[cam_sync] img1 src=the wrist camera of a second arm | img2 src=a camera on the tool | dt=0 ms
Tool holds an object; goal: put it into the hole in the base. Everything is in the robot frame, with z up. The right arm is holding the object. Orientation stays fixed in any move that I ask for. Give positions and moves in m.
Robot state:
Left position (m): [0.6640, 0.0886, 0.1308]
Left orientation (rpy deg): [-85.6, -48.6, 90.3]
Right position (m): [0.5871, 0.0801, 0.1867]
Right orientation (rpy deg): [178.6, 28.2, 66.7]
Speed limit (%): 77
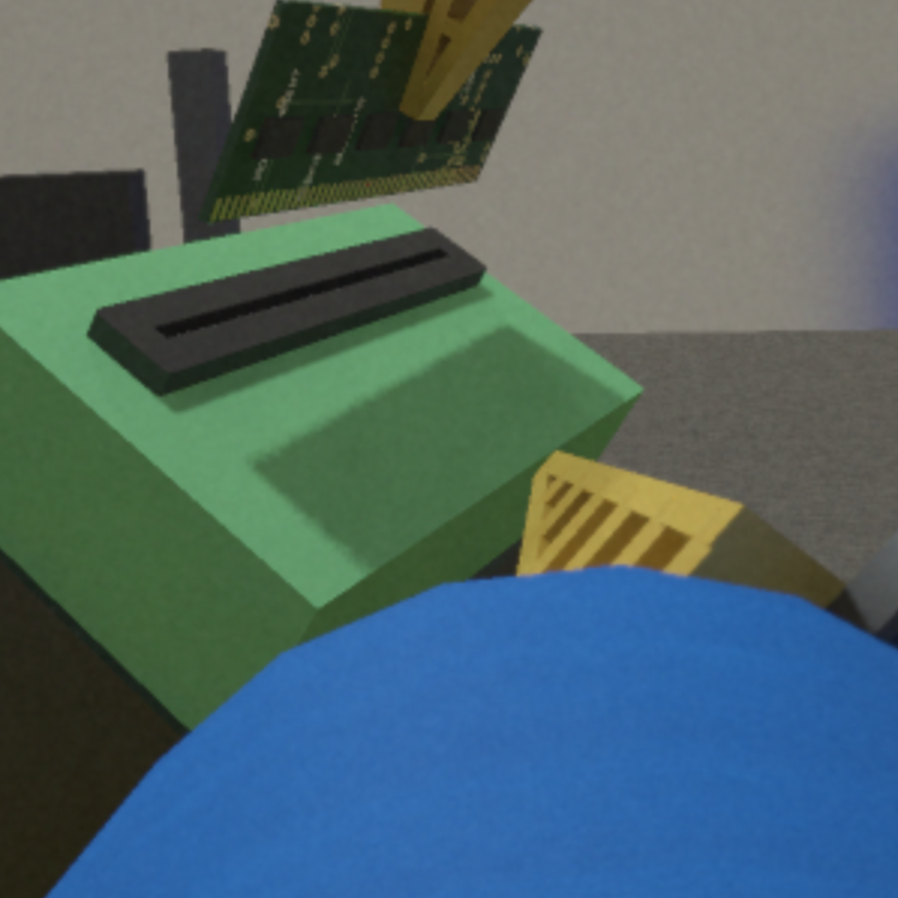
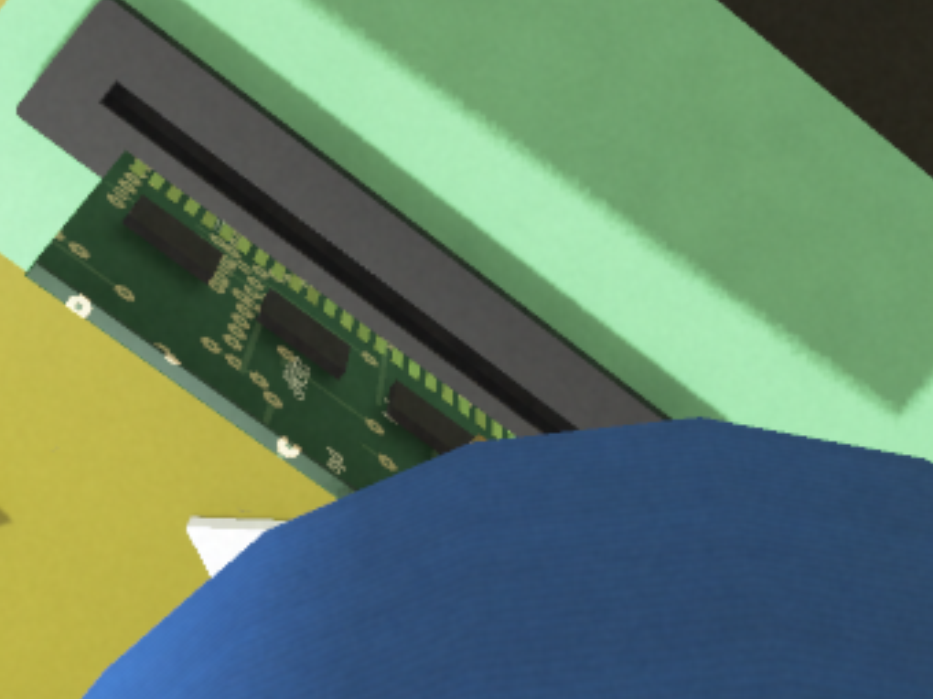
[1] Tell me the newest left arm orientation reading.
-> [-85.6, -48.6, 90.3]

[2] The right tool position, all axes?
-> [0.5871, 0.0801, 0.1867]

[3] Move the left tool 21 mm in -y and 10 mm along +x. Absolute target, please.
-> [0.6740, 0.0676, 0.1308]
